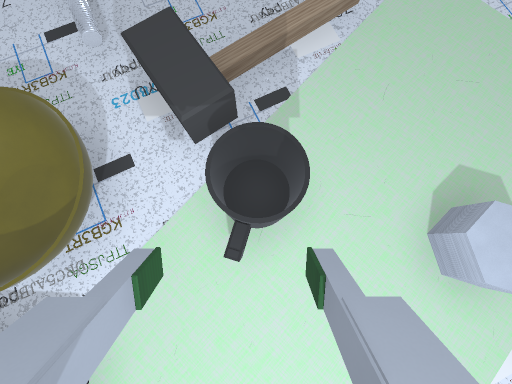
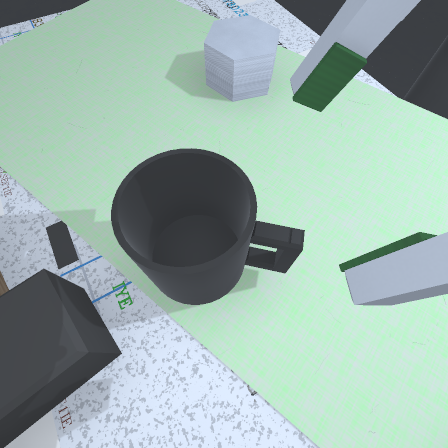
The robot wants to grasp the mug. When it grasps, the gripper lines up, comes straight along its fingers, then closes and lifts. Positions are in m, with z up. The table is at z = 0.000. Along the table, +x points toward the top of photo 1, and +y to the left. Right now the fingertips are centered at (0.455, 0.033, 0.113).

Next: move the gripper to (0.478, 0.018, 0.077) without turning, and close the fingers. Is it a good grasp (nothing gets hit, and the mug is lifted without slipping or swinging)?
No.

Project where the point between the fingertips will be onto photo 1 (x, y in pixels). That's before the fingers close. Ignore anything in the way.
(261, 221)

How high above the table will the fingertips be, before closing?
0.077 m

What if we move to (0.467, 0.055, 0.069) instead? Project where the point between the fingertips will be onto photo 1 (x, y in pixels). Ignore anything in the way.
(208, 238)

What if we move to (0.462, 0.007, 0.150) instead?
(299, 252)

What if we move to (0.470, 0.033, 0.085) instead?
(238, 233)

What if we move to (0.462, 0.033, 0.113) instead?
(234, 247)
